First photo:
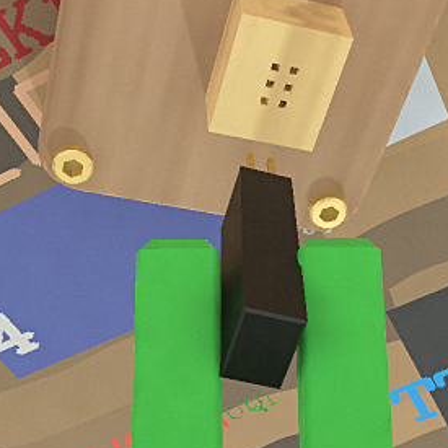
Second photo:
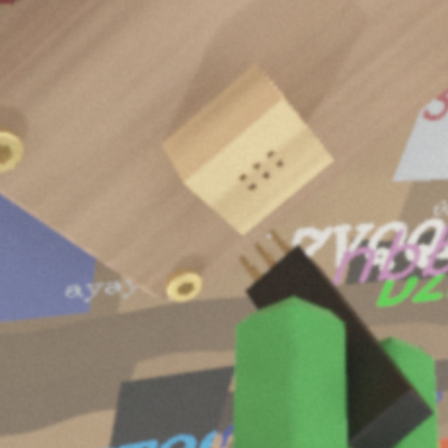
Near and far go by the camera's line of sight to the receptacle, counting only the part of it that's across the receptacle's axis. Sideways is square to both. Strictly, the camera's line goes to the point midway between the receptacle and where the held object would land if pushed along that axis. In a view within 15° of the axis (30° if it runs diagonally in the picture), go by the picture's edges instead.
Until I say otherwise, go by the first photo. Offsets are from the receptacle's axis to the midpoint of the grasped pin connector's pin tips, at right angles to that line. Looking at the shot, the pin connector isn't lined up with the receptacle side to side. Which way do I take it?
Right
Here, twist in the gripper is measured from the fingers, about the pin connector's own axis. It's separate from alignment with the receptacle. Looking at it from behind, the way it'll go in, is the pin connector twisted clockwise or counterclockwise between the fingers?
clockwise
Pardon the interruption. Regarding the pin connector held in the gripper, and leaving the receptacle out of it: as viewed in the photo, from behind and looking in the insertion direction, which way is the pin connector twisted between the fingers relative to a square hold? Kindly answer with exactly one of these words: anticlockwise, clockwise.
clockwise
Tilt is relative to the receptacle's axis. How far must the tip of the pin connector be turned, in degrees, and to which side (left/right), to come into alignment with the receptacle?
3 degrees, left
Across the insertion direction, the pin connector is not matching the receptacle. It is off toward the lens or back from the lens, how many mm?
Back from the lens, 3.2 mm.
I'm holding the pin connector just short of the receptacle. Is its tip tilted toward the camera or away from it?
Away from the camera.
